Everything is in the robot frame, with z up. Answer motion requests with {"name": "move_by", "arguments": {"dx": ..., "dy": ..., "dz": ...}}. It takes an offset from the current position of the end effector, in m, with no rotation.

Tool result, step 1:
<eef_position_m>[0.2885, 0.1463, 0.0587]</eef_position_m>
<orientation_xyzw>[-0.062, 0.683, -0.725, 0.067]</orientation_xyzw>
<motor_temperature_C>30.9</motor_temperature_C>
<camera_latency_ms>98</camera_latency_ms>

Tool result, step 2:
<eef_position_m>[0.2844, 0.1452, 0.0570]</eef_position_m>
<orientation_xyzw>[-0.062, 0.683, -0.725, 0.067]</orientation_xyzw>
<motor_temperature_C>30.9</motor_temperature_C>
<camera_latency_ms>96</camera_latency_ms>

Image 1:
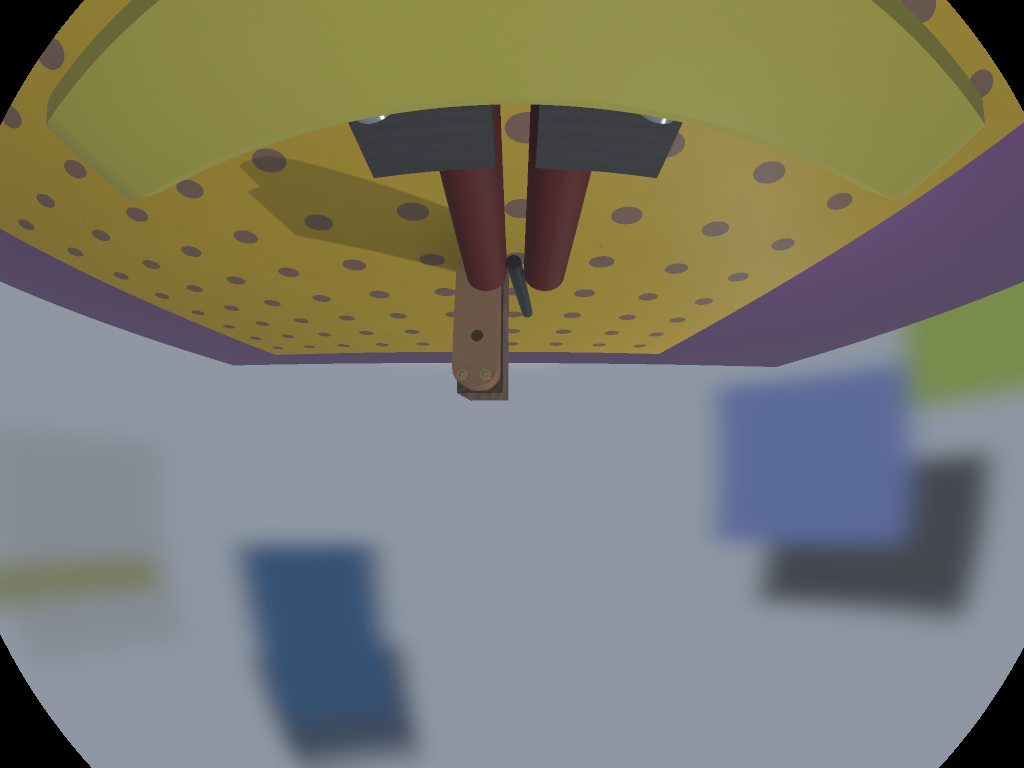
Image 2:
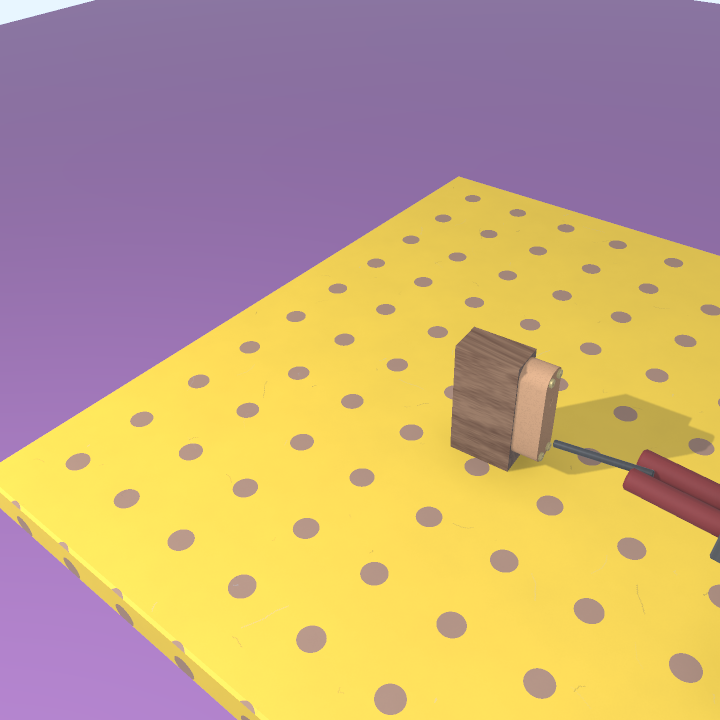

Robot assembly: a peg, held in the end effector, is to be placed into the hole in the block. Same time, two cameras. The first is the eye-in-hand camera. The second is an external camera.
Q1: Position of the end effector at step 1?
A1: [0.2885, 0.1463, 0.0587]
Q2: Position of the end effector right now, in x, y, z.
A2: [0.2844, 0.1452, 0.0570]
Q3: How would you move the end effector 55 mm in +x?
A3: {"name": "move_by", "arguments": {"dx": 0.0550, "dy": 0.0000, "dz": 0.0000}}
